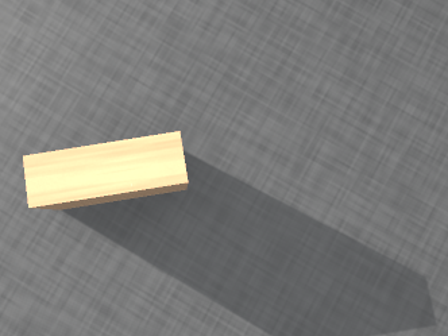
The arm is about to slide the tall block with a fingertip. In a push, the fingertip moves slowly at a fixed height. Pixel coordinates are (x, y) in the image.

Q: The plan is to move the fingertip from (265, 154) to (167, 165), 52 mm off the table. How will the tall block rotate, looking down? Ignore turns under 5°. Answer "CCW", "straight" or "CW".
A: straight
